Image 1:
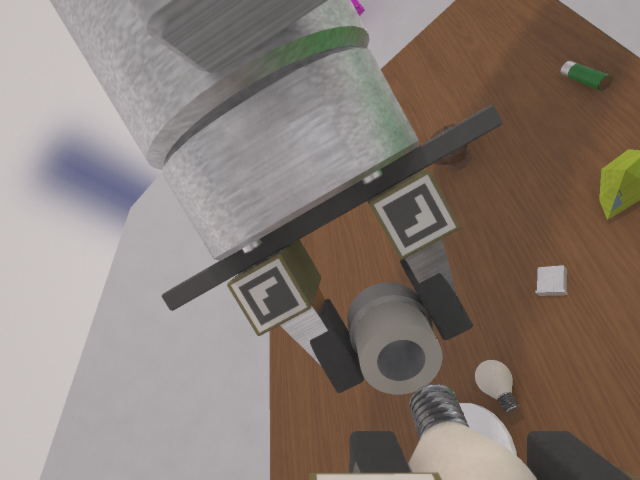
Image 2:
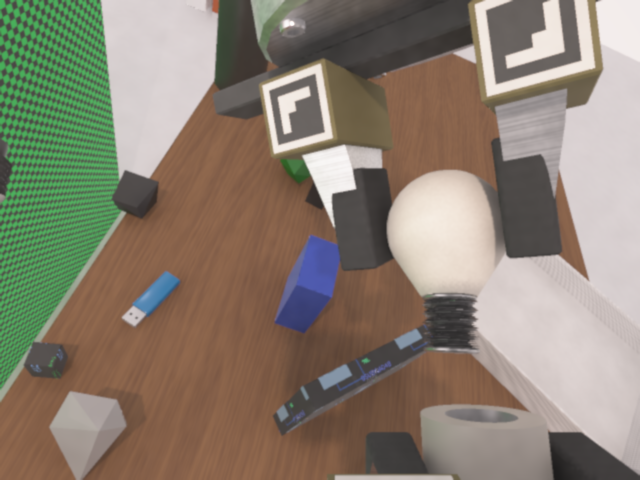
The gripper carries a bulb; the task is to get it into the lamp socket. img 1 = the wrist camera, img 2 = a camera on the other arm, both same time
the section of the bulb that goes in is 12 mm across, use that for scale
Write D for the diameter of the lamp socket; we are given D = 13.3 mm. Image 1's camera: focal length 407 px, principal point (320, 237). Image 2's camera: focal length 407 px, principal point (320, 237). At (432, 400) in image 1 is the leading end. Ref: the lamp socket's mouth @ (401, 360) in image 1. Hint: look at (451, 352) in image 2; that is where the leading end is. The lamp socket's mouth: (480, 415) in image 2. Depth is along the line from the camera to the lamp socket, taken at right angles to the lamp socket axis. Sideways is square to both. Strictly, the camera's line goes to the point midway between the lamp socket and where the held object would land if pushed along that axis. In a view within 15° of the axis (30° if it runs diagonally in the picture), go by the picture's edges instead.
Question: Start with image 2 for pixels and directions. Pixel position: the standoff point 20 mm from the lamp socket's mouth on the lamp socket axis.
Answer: (471, 310)
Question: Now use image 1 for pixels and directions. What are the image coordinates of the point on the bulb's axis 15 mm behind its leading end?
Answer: (450, 453)
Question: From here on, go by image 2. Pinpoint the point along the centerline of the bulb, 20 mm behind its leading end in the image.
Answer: (447, 261)
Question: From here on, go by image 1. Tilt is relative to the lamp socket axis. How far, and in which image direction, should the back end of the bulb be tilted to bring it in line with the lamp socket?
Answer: 2° to the right
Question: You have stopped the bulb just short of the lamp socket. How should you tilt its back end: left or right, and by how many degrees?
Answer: Right, 2°
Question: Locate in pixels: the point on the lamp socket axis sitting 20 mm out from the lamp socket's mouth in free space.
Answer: (420, 414)
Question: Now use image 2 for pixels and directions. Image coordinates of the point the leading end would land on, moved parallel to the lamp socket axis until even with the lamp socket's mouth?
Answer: (455, 409)
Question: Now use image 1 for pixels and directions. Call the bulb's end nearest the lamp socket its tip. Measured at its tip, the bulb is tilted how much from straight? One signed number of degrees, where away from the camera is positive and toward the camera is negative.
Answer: -4°
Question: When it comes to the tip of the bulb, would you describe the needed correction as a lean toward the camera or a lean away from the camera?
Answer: Away
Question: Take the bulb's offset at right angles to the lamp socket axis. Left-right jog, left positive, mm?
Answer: 4 mm
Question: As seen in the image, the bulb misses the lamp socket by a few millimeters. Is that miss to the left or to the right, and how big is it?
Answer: To the right, 4 mm
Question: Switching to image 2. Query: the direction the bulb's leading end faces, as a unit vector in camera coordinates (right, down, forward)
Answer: [-0.05, 0.96, -0.28]
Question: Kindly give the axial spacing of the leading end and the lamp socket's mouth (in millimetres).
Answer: 11
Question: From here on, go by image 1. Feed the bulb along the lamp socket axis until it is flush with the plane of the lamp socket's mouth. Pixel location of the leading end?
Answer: (420, 371)
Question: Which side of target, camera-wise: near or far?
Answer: Far.
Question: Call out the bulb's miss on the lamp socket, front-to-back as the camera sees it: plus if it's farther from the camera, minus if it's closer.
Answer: +6 mm
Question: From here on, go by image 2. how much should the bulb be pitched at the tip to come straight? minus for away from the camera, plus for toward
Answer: -4°
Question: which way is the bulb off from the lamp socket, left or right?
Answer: left
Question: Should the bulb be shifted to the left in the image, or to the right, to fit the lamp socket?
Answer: It should be shifted to the right.
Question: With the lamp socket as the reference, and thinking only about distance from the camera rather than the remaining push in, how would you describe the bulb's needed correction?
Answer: Closer to the camera
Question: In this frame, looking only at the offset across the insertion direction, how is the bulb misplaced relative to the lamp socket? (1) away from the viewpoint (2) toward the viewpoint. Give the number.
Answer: 1
